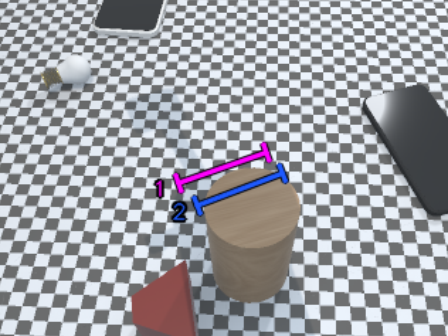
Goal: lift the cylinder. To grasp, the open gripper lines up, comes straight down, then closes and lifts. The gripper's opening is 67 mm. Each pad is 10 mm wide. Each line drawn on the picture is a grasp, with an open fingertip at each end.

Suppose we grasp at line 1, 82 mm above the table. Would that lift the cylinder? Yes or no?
No
